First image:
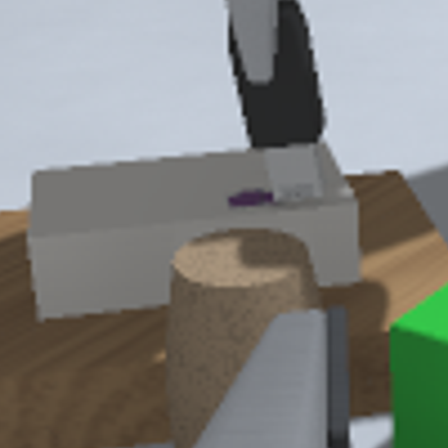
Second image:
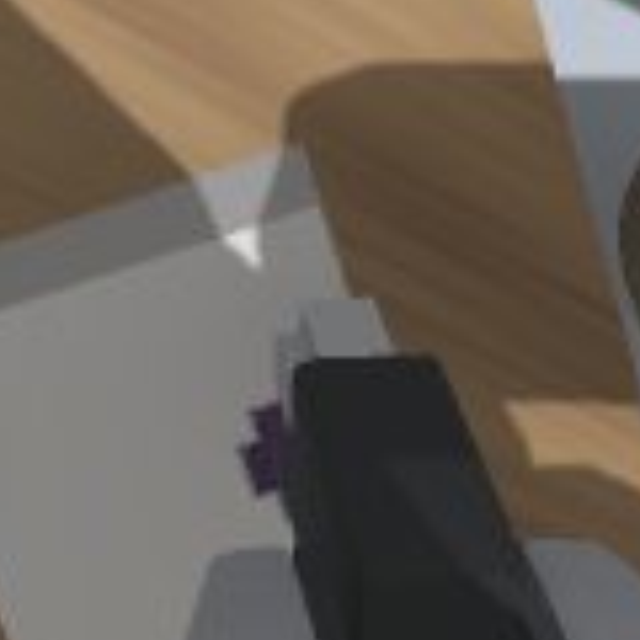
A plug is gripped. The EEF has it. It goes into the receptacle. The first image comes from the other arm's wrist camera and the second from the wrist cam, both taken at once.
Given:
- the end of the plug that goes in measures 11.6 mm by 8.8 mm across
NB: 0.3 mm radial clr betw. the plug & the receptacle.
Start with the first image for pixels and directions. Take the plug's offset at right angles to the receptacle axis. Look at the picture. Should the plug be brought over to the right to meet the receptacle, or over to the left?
left

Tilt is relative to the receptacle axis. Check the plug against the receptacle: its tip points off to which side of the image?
Right

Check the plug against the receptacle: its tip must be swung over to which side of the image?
Left

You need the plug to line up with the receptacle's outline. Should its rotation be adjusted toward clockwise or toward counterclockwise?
It should be adjusted toward counterclockwise.

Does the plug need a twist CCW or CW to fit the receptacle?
It needs an 18° twist CCW.

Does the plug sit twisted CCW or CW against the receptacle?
It sits twisted 18° CW.

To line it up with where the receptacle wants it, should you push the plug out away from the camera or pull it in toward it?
Push out

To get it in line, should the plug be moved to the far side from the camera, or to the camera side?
To the far side from the camera, 4.6 mm.

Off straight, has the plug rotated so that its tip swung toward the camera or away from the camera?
Away from the camera

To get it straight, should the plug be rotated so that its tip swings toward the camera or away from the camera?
Toward the camera

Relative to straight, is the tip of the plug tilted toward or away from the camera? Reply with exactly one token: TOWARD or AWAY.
AWAY
